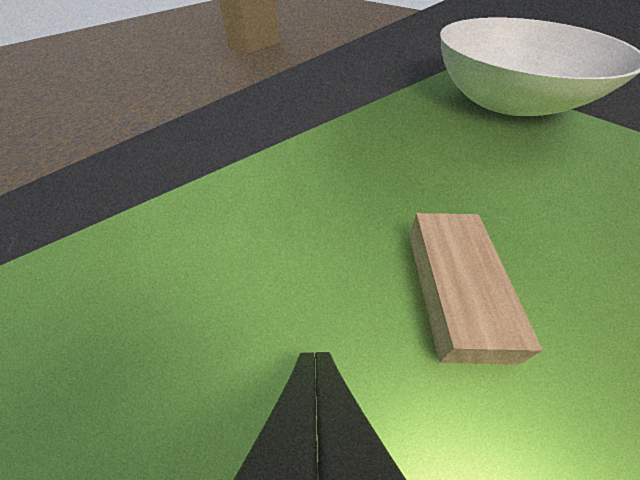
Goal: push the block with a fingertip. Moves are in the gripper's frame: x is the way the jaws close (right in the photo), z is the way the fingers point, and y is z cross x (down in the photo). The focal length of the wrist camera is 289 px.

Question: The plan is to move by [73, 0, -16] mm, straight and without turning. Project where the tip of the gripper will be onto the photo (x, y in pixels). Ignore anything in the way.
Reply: [503, 372]

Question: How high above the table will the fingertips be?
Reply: 25 mm

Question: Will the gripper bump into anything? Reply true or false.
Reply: false
